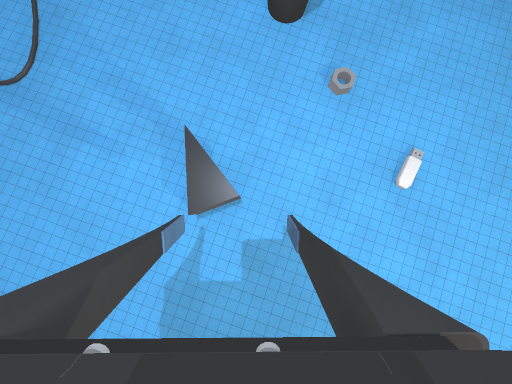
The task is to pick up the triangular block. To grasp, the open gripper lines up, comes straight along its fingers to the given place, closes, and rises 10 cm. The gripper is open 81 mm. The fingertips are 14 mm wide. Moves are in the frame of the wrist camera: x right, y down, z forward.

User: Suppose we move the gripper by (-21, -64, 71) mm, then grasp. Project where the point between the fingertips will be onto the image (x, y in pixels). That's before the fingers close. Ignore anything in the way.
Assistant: (223, 157)

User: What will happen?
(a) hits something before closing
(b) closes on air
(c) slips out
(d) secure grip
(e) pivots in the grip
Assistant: d

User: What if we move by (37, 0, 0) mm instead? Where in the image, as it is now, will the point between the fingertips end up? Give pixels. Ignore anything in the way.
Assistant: (283, 223)

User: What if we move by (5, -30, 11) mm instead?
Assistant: (243, 185)

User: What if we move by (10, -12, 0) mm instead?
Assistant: (249, 208)

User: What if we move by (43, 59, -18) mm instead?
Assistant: (294, 311)
